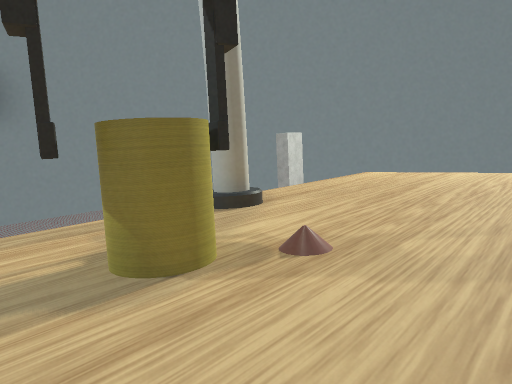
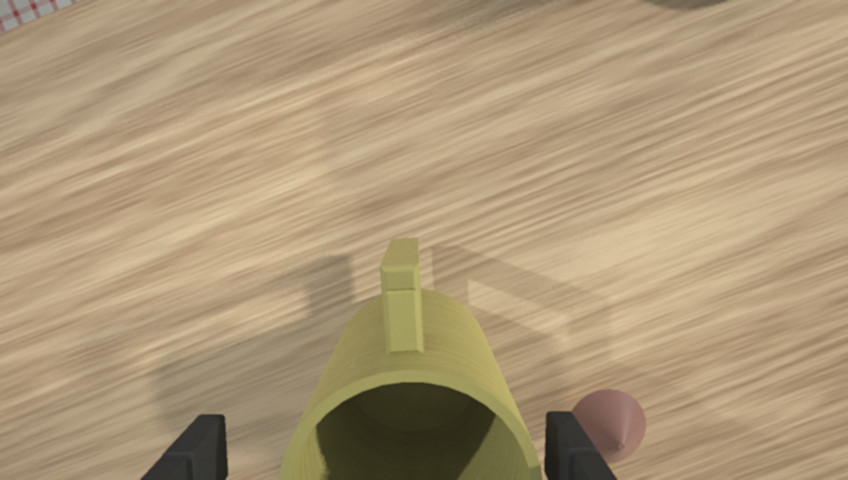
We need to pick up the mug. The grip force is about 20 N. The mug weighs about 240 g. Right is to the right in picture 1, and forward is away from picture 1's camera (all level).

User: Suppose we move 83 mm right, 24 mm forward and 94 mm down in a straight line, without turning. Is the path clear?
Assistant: No
